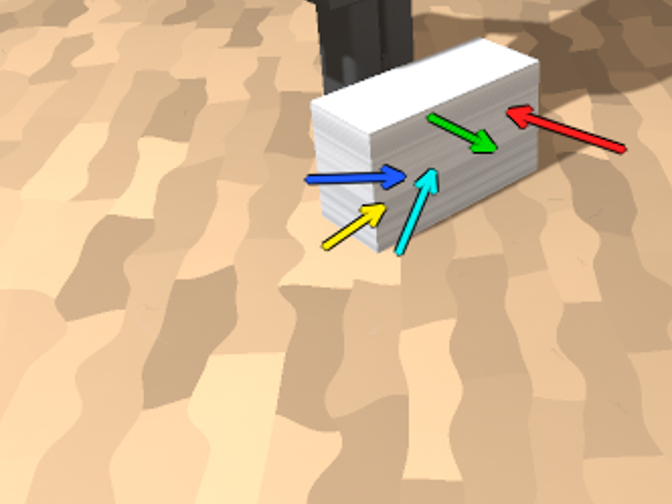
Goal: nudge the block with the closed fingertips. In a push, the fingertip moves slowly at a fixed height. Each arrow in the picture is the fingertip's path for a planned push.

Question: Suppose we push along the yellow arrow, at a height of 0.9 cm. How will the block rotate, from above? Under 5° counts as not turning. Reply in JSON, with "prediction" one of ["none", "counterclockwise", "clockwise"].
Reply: {"prediction": "none"}
